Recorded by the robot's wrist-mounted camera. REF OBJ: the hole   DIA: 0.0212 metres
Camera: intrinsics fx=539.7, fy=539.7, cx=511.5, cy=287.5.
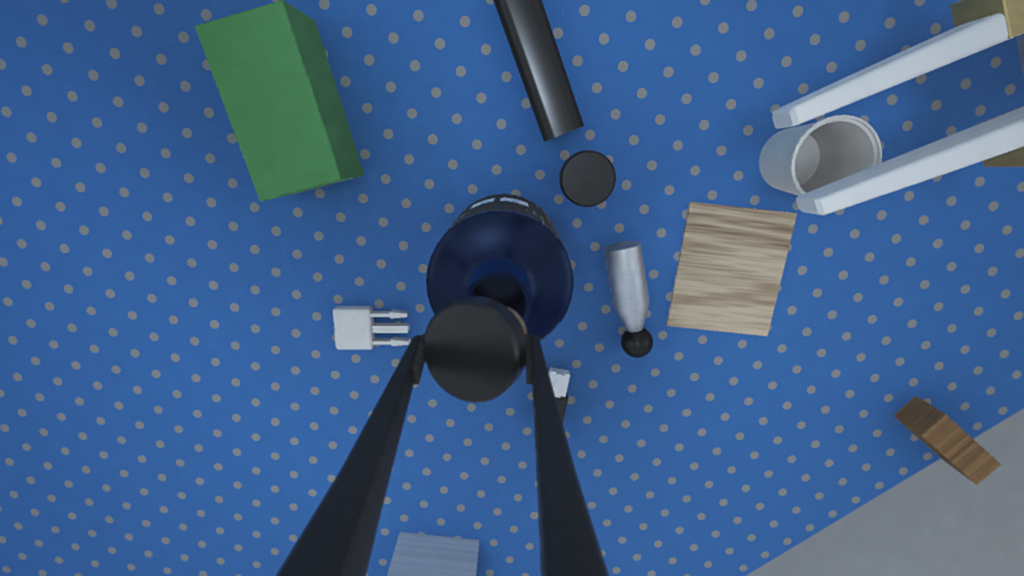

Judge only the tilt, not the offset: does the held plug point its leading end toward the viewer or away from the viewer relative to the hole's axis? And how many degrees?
Away, 4°
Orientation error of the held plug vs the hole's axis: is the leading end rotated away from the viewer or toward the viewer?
Away
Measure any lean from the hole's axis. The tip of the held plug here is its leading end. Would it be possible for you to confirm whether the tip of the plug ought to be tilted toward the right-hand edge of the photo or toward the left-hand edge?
It ought to be tilted toward the left-hand edge.
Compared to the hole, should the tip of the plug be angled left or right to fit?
Left.
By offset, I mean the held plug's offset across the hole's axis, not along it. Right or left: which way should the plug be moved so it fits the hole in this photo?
left
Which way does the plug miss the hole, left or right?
right
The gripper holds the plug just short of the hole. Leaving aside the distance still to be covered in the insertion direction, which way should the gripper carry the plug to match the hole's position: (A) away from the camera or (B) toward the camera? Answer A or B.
A
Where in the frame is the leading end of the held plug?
(500, 332)
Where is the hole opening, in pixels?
(497, 305)
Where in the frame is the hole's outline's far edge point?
(495, 331)
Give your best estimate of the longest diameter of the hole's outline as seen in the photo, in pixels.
56 px
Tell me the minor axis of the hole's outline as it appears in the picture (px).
54 px
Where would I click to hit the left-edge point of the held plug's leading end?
(474, 328)
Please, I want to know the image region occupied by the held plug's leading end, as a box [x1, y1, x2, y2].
[474, 305, 526, 360]
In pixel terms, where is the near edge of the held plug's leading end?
(503, 305)
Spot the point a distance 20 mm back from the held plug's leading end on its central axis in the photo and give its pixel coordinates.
(474, 348)
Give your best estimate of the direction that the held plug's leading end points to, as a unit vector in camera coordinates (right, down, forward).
[0.34, -0.15, 0.93]
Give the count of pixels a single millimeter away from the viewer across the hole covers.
2.6
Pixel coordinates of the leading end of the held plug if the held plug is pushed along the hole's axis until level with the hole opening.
(502, 303)
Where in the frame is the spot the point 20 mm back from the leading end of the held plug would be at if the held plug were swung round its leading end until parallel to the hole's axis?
(498, 356)
